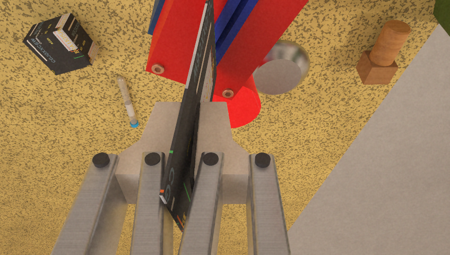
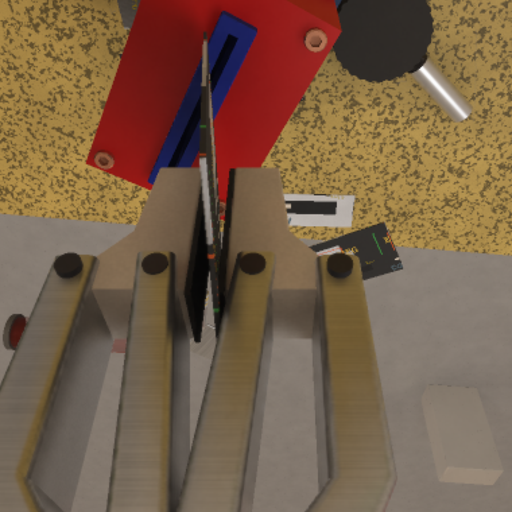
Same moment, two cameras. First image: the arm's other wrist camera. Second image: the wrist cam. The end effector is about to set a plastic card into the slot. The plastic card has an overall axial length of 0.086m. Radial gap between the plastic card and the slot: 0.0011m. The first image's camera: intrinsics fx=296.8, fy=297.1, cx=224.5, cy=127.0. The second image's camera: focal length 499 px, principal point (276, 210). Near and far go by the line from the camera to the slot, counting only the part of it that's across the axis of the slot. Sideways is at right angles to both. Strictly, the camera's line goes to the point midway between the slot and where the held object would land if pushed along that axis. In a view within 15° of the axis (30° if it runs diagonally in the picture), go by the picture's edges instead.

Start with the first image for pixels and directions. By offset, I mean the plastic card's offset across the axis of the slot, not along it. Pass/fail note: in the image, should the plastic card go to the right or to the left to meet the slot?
To the right
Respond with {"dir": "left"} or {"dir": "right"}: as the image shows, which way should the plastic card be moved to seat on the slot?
{"dir": "right"}
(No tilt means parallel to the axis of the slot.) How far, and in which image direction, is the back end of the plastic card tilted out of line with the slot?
8° to the left
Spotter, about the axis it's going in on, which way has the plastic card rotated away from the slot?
Counterclockwise
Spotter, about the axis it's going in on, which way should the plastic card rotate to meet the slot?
Clockwise
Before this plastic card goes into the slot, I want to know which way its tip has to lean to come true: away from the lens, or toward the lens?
Away from the lens
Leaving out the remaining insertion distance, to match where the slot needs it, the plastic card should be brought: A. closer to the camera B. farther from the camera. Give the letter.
B
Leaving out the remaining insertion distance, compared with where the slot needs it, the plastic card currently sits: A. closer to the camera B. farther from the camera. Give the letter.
A
